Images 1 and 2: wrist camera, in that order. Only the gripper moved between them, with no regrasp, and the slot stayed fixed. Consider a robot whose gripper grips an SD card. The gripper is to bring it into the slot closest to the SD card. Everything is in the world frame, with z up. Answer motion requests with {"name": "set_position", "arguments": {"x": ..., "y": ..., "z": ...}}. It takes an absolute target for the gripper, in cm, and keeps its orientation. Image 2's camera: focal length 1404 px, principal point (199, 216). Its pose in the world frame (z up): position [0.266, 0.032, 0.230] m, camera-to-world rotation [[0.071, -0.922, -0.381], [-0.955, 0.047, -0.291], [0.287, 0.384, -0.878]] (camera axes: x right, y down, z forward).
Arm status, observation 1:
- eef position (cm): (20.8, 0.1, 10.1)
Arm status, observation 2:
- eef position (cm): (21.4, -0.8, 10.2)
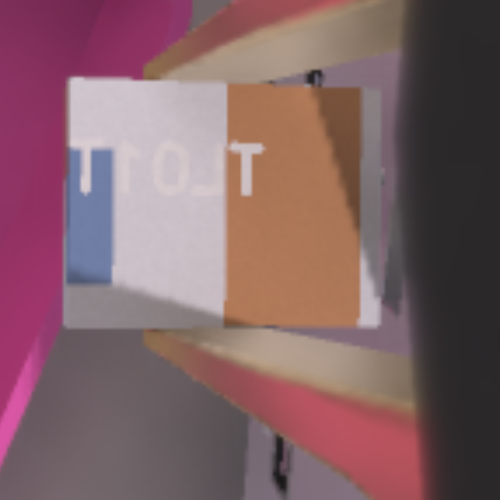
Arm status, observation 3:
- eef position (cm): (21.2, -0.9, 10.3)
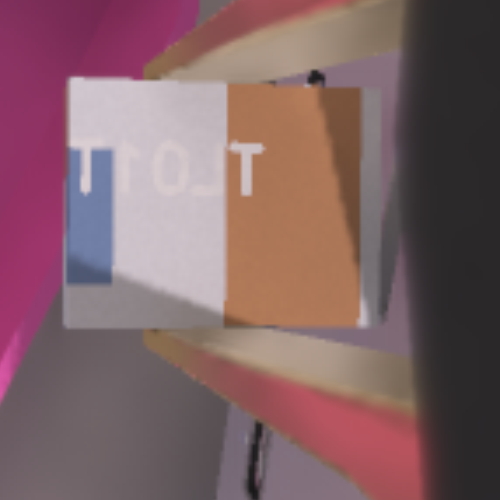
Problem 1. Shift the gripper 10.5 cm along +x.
{"name": "set_position", "arguments": {"x": 31.7, "y": -0.9, "z": 10.3}}
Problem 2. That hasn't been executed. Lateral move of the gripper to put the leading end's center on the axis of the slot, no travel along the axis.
{"name": "set_position", "arguments": {"x": 21.2, "y": -0.9, "z": 10.1}}
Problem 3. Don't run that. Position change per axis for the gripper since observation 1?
(0.4, -1.0, 0.2)
